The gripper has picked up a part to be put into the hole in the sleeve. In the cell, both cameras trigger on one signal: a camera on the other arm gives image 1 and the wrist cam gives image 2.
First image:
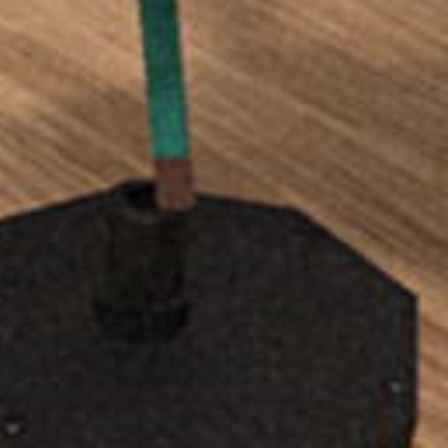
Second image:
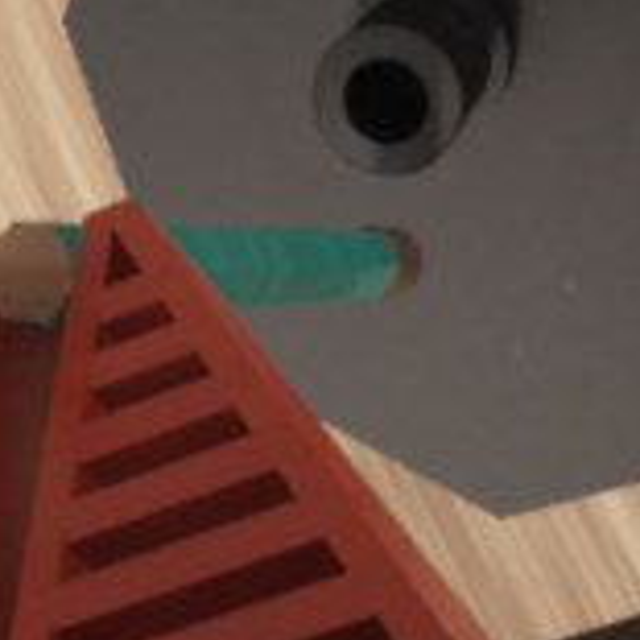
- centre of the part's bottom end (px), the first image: (176, 208)
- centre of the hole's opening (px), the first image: (147, 197)
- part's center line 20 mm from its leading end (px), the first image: (166, 99)
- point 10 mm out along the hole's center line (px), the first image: (149, 153)
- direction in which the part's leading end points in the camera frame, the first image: [0.06, 0.90, 0.43]
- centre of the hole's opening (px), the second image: (385, 101)
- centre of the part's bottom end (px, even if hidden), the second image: (392, 261)
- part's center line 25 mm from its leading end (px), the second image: (320, 263)
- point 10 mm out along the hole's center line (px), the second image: (366, 124)
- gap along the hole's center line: 6.6 mm
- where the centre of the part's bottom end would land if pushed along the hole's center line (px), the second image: (404, 241)
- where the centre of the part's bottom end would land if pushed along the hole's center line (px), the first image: (174, 238)
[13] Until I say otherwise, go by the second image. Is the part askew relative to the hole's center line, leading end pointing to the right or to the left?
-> right
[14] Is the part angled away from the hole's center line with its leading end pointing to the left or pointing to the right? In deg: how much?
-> 5° right
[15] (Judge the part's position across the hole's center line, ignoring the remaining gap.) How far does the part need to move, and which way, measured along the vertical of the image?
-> 15.1 mm toward the top
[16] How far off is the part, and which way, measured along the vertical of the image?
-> 15.1 mm toward the bottom
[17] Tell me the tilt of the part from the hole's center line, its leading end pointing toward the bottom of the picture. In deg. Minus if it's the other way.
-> 17
